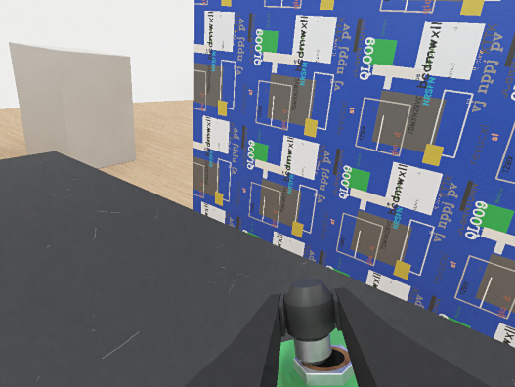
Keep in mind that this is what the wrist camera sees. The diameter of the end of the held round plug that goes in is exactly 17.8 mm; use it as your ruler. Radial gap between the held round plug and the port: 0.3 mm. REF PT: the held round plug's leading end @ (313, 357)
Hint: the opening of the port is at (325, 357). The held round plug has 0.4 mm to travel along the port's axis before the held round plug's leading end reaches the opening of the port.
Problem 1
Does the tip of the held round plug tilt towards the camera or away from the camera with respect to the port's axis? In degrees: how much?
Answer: 2 deg away

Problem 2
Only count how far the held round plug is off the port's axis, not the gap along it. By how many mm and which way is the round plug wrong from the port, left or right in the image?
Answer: 5.6 mm left
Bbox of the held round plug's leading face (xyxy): [301, 350, 326, 364]
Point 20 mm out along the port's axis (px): (322, 314)
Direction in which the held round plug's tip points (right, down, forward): [0.09, 0.99, -0.10]
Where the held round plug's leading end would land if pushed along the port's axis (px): (313, 358)
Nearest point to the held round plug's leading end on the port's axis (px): (325, 356)
